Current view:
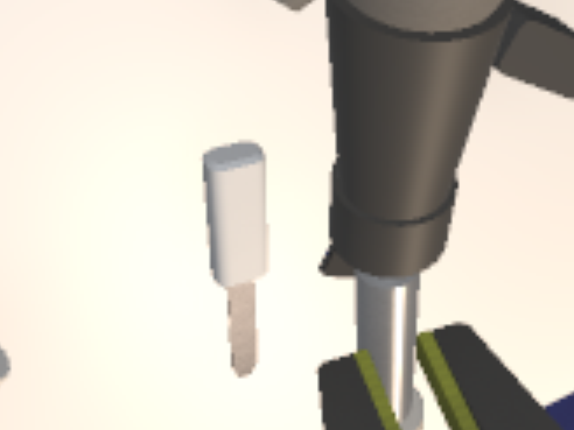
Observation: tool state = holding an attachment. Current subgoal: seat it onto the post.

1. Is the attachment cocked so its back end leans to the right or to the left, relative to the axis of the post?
right
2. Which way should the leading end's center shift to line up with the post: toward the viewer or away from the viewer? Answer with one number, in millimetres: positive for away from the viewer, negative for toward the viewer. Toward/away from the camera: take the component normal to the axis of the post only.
4.4
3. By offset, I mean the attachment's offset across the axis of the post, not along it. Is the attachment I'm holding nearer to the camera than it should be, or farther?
It's nearer than it should be.
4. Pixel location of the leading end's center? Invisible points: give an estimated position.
[388, 232]
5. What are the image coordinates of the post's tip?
[387, 257]
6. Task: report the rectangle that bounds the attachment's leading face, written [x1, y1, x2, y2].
[328, 189, 446, 279]
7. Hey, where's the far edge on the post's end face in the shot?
[388, 238]
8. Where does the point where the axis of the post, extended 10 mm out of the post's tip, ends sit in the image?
[388, 210]
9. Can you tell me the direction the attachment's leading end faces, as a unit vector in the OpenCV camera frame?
[-0.12, 0.66, 0.74]
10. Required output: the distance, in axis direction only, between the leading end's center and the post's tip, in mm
10.5 mm
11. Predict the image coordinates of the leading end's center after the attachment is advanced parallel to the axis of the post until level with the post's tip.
[387, 281]
